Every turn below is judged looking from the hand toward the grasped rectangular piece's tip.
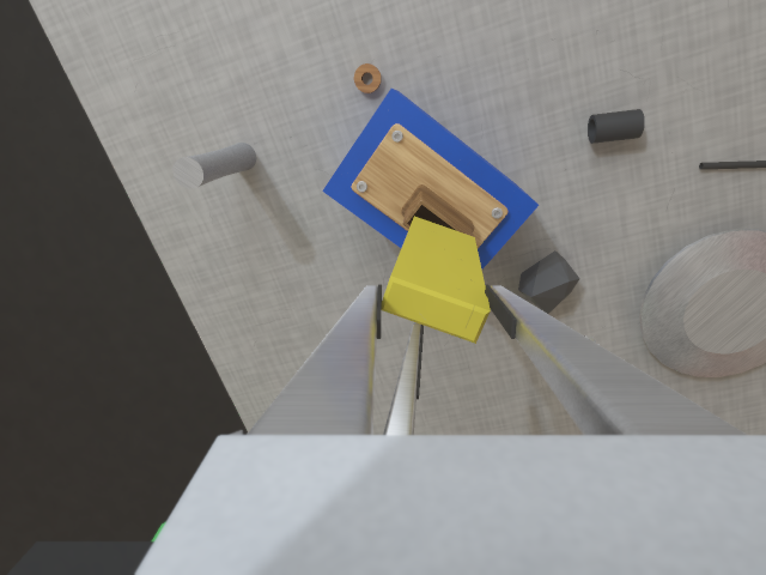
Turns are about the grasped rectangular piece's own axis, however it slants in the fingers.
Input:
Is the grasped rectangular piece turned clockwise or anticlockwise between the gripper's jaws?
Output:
clockwise
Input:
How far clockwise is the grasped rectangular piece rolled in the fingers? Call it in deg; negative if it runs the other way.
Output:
+18
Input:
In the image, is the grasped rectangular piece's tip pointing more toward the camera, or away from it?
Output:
away
